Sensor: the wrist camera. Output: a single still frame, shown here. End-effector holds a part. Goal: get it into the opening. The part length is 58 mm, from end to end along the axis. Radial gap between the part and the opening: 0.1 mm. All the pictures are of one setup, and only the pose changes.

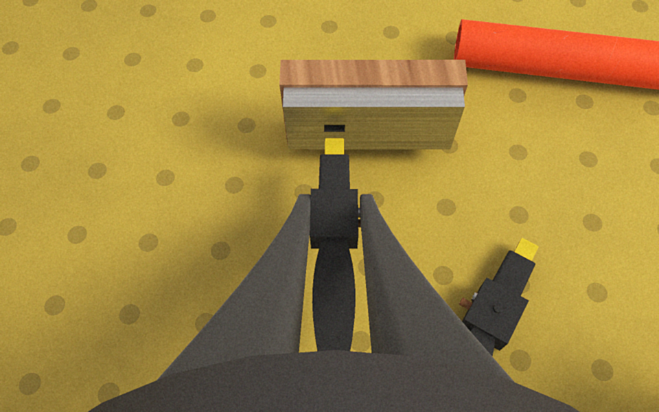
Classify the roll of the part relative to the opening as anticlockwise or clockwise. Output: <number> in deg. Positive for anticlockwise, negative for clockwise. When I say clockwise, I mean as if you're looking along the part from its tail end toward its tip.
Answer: 0

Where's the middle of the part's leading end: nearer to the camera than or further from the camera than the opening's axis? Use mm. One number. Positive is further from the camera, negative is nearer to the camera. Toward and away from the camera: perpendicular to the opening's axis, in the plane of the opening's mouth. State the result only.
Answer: 0.0

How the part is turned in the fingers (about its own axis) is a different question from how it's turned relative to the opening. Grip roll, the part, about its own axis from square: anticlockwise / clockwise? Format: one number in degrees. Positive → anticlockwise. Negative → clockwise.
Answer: 0

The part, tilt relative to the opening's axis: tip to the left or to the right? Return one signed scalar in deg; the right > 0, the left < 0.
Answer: 0
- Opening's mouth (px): x=334, y=128
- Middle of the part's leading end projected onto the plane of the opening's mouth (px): x=334, y=128
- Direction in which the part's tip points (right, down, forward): [0.01, -0.91, 0.42]

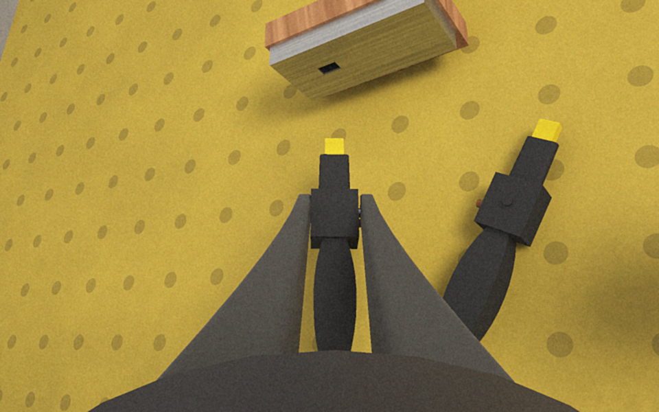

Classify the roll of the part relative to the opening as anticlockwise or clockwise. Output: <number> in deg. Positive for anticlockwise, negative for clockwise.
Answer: -33

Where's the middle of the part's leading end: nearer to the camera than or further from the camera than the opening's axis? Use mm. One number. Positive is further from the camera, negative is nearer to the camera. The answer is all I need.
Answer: +1.6

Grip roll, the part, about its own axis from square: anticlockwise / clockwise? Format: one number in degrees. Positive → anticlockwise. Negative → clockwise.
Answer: -1

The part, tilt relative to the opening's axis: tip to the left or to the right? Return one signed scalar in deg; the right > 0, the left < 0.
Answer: +1
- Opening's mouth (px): x=329, y=68
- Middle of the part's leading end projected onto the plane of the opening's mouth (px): x=332, y=71
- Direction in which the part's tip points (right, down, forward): [0.00, -0.91, 0.42]

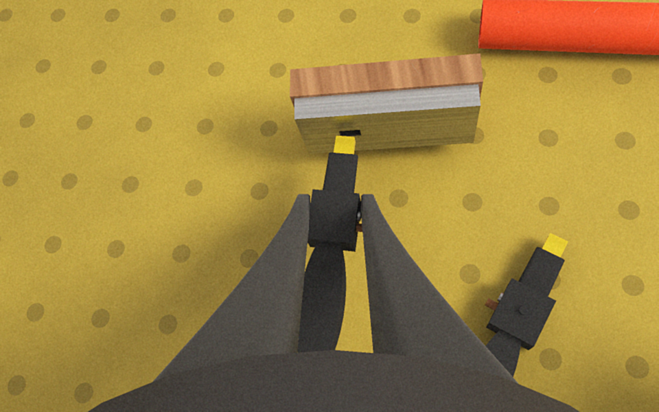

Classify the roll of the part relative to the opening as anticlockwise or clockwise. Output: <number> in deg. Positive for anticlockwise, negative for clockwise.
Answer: -1

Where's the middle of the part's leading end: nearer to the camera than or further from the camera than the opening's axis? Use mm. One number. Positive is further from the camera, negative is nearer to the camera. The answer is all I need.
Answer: -1.4

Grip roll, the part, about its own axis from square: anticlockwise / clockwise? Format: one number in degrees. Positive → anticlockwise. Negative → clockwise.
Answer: +7

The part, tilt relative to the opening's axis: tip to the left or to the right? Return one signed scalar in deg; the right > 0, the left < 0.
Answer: +8
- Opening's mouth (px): x=350, y=133
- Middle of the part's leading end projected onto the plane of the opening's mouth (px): x=345, y=130
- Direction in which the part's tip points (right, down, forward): [0.14, -0.94, 0.30]

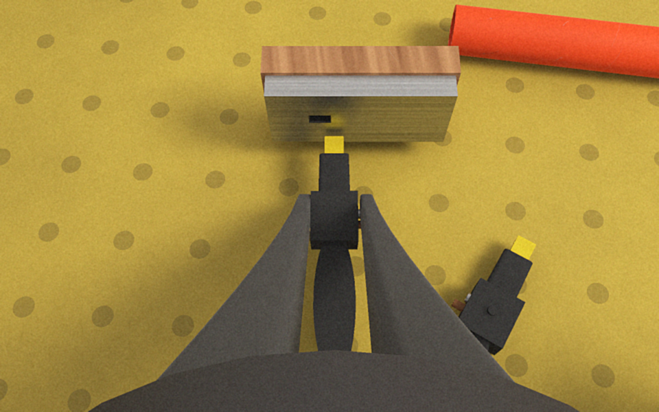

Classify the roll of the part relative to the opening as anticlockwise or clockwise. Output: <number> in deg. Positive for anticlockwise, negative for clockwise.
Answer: 0

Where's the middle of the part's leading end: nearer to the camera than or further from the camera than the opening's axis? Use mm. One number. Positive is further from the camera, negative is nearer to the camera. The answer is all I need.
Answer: +7.2

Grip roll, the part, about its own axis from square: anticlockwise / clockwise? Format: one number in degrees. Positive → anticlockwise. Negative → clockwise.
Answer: 0

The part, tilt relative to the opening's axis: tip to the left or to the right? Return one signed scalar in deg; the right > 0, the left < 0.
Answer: 0
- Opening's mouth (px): x=319, y=119
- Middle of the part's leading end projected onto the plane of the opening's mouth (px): x=334, y=134
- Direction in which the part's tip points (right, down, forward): [0.00, -0.94, 0.33]

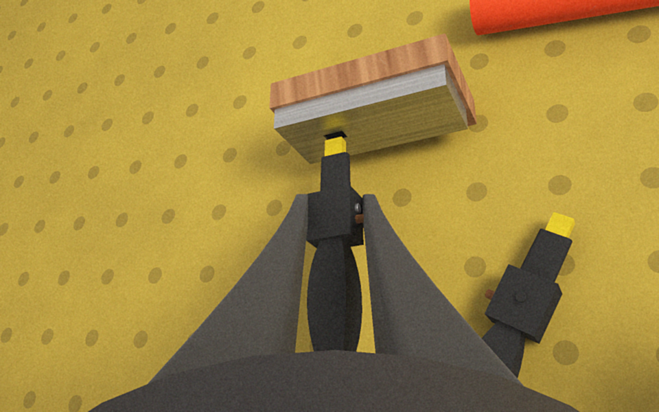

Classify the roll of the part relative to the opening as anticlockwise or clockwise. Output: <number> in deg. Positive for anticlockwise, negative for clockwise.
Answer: 0

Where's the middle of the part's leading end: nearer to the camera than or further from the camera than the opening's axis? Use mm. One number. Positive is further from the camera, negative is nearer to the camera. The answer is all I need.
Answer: -0.1

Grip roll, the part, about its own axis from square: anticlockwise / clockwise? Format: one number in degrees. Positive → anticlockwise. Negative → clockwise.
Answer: +25

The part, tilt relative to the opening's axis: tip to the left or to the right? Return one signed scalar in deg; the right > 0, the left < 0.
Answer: 0
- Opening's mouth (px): x=335, y=136
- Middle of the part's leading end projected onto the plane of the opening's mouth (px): x=335, y=135
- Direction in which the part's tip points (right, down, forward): [0.01, -0.91, 0.42]

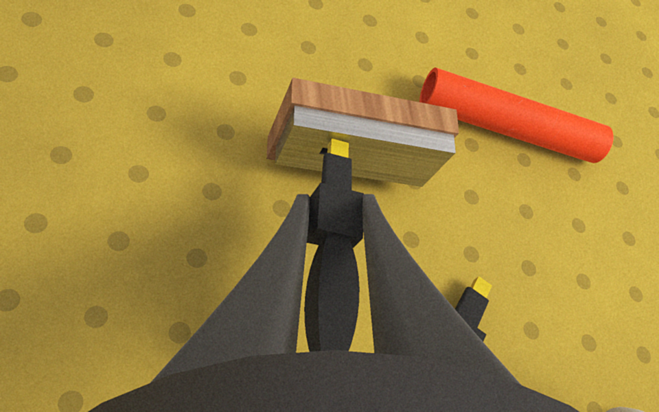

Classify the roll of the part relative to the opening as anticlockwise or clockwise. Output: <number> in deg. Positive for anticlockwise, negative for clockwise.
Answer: -4

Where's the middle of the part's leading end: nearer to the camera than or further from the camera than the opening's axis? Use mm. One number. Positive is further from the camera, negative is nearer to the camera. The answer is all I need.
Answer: -5.1

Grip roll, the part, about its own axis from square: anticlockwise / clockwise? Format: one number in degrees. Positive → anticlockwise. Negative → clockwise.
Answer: -22

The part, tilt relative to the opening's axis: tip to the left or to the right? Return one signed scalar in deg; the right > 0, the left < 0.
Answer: +2
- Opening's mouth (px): x=330, y=152
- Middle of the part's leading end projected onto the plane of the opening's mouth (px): x=338, y=142
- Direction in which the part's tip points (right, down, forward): [0.04, -0.87, 0.49]

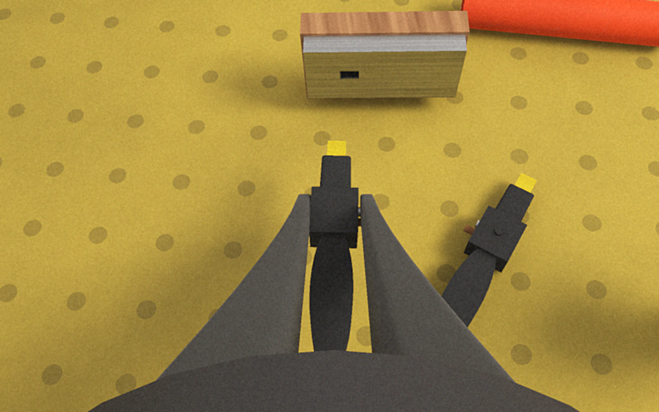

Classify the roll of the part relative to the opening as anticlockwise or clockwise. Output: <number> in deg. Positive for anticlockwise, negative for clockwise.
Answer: -2

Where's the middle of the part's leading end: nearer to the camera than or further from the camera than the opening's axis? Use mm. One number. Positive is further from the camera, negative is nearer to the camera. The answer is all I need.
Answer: -5.8

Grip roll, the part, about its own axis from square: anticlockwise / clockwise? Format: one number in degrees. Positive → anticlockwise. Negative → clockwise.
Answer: 0

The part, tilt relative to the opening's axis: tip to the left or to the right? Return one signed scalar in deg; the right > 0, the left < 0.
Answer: +1
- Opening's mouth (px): x=349, y=74
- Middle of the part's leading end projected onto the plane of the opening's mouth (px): x=338, y=61
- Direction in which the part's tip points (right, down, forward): [0.03, -0.86, 0.50]

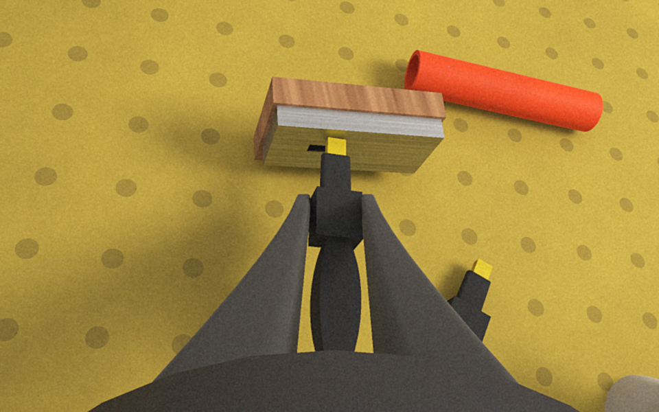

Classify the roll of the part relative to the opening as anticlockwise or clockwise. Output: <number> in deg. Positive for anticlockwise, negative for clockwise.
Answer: +1

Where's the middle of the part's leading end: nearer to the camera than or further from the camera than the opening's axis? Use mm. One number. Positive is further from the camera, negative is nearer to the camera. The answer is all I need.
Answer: -3.7

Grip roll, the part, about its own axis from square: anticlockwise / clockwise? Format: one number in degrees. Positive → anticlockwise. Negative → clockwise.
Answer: -15

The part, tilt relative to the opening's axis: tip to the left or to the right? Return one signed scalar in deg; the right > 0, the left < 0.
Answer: +5
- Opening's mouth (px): x=318, y=148
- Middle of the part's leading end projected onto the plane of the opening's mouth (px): x=335, y=139
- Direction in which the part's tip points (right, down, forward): [0.01, -0.91, 0.42]
